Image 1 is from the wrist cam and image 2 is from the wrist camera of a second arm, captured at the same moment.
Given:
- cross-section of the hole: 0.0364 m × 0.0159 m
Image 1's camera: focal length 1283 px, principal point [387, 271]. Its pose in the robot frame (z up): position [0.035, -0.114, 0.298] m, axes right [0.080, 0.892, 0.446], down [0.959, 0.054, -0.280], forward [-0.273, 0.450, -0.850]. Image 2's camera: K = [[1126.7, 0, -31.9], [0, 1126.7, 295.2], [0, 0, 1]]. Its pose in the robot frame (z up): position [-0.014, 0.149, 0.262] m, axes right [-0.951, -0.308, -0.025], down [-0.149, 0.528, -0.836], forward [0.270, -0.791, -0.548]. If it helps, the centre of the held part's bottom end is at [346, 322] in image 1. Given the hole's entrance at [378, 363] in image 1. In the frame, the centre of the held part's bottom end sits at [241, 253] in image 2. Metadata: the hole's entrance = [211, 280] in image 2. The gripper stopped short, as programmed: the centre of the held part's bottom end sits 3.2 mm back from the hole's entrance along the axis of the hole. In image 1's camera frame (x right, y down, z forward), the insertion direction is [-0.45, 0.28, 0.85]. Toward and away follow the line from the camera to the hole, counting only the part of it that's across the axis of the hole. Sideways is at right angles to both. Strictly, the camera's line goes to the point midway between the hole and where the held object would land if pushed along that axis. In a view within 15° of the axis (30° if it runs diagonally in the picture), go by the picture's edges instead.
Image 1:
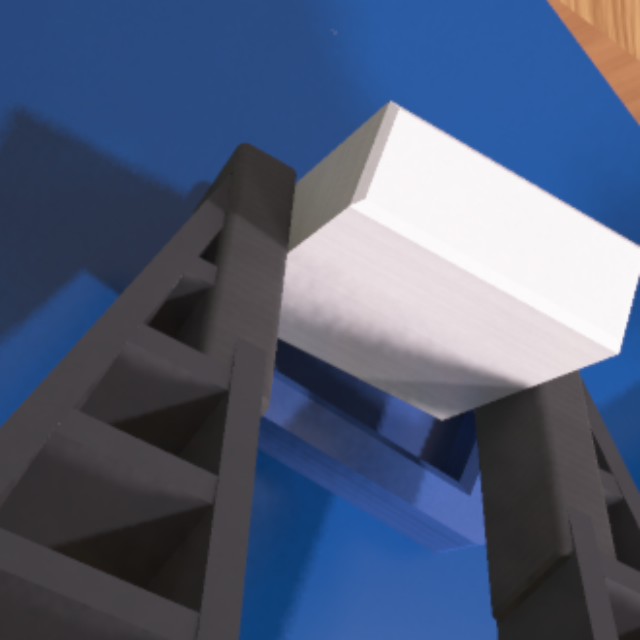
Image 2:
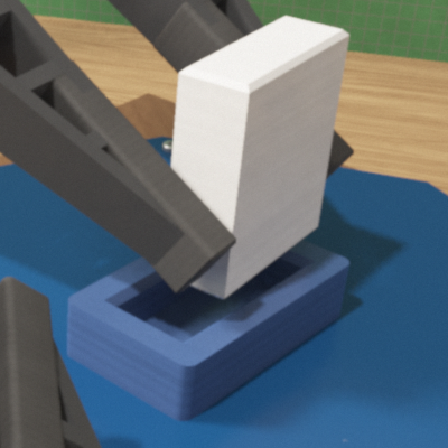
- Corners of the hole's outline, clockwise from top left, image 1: [290, 244], [504, 382], [464, 480], [239, 342]
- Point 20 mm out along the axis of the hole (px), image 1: [450, 327]
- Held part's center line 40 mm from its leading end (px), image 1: [505, 229]
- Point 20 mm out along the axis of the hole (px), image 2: [222, 186]
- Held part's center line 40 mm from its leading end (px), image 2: [267, 54]
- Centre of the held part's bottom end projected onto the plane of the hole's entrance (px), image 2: [240, 268]
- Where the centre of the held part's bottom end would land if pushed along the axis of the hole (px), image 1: [336, 328]

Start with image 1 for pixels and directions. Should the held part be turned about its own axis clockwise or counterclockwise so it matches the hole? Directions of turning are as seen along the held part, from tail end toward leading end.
Clockwise

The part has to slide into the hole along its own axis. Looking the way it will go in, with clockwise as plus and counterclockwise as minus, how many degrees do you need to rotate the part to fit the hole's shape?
+5.3°

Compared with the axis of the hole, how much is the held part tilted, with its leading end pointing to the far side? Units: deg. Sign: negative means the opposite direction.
0.0

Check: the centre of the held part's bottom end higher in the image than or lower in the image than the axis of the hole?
Higher

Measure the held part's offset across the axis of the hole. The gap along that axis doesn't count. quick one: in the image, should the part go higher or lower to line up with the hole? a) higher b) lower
b

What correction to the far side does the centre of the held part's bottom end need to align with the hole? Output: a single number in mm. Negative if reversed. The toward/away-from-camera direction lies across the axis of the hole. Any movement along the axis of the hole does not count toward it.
3.2

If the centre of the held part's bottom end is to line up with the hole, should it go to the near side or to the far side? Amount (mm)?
Far side, 3.2 mm

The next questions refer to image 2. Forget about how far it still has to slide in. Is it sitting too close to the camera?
No

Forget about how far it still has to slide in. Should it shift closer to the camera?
Yes
